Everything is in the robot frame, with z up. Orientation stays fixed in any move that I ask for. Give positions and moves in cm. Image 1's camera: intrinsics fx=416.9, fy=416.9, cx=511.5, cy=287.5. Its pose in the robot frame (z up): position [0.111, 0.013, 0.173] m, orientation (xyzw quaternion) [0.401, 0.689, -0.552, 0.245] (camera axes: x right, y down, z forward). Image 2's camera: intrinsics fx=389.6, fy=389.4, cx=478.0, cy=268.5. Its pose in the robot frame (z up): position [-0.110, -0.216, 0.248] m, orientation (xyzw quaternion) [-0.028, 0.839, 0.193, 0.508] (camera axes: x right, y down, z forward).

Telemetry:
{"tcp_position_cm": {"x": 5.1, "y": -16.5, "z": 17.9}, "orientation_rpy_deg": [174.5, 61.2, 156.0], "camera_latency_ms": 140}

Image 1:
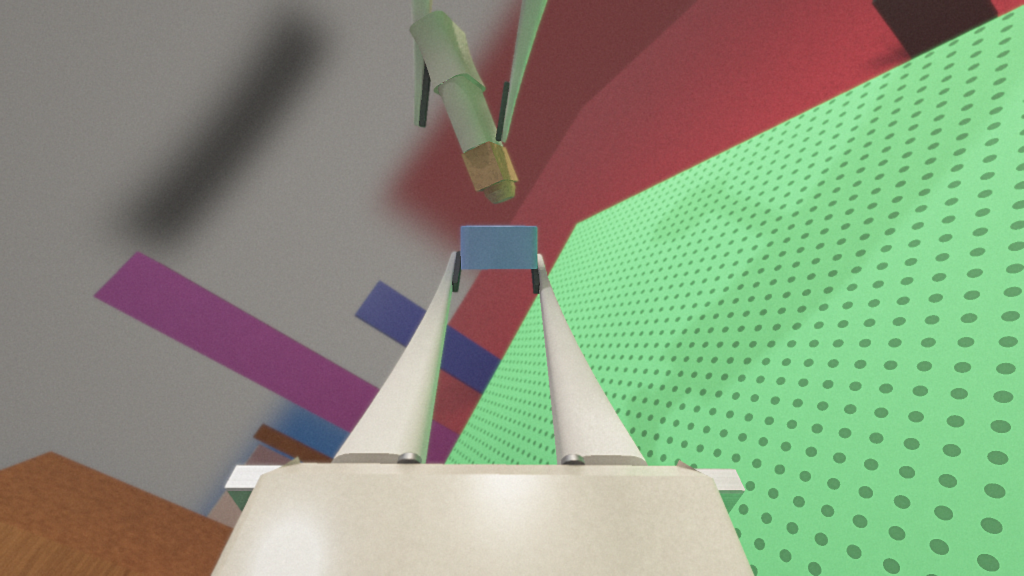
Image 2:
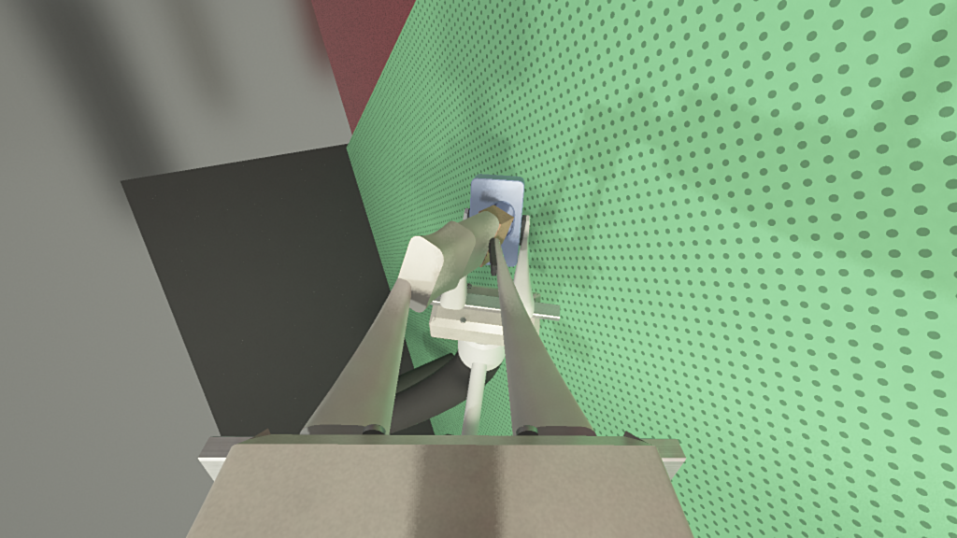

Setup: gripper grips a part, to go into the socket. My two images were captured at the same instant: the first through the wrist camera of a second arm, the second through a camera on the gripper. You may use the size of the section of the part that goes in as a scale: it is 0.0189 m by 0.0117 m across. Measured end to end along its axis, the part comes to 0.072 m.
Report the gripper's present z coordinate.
17.9

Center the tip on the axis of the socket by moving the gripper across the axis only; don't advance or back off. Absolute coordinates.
{"x": 5.1, "y": -16.6, "z": 17.9}
